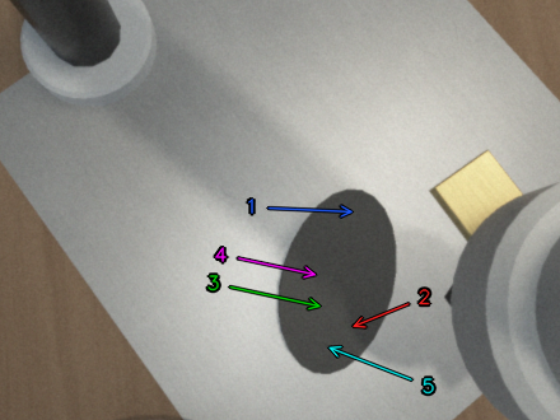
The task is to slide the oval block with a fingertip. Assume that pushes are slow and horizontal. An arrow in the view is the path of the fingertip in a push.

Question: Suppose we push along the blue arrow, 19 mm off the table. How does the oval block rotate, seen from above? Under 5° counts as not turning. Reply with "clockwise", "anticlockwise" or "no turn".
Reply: clockwise
